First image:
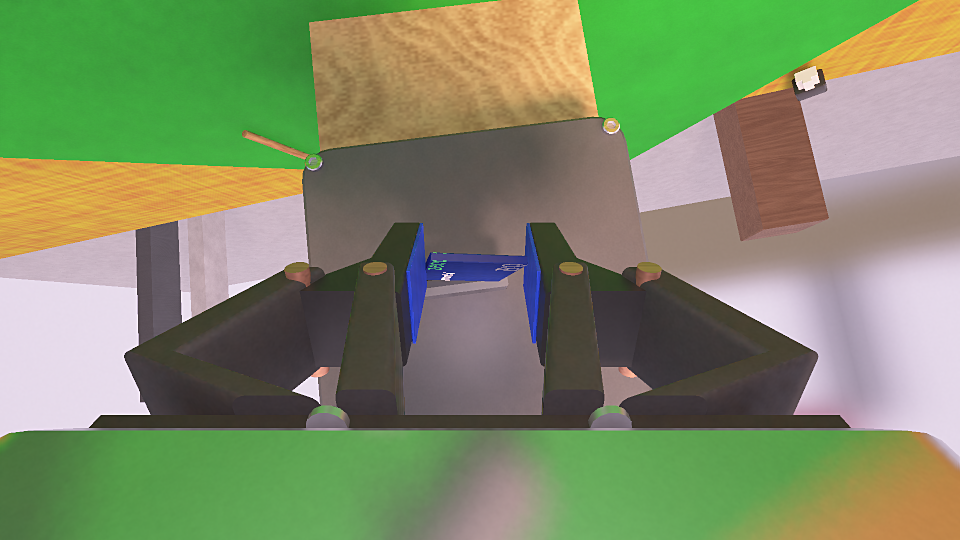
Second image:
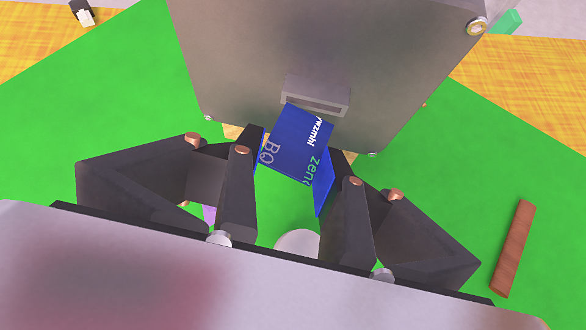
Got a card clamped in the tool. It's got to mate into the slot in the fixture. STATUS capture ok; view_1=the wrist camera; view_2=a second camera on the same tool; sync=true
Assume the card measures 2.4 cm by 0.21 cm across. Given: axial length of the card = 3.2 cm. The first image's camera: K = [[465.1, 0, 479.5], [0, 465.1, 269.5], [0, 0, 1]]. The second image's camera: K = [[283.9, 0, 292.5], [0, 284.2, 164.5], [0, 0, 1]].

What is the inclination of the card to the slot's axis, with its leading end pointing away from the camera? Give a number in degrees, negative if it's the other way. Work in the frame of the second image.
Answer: +1
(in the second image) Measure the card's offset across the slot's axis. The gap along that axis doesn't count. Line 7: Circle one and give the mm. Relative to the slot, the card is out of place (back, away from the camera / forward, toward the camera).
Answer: Forward, toward the camera, 1 mm
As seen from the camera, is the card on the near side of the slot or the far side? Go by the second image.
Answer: near
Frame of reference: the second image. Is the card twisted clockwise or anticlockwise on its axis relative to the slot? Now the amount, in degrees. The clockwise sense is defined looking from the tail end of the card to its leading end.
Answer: Clockwise, 8°
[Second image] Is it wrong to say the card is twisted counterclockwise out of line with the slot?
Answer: Yes
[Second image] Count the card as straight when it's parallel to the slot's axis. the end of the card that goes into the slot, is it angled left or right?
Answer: right
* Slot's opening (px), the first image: (458, 277)
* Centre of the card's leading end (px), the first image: (460, 277)
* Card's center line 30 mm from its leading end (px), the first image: (478, 259)
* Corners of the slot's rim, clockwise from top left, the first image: (417, 276), (497, 266), (499, 278), (418, 289)
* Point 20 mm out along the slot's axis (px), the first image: (455, 268)
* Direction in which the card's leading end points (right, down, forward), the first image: [-0.19, 0.16, 0.97]
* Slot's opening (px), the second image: (313, 104)
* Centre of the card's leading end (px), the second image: (310, 114)
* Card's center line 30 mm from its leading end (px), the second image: (285, 169)
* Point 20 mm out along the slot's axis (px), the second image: (306, 141)
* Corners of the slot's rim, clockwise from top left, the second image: (286, 95), (341, 108), (339, 113), (285, 101)
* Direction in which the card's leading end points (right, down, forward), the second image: [0.36, -0.83, 0.43]
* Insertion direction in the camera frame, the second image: [0.19, -0.89, 0.43]
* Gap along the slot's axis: 6 mm
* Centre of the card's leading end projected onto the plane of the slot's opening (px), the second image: (312, 103)
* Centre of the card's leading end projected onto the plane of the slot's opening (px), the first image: (460, 279)
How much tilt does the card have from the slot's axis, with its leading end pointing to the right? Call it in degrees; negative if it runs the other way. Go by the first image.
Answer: -11
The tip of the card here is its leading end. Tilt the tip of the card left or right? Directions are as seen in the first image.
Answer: Right
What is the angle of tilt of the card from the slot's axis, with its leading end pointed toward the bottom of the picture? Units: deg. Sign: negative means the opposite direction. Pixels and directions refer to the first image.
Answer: +1
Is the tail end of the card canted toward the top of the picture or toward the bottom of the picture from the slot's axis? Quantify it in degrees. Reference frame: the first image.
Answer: Up, 1°
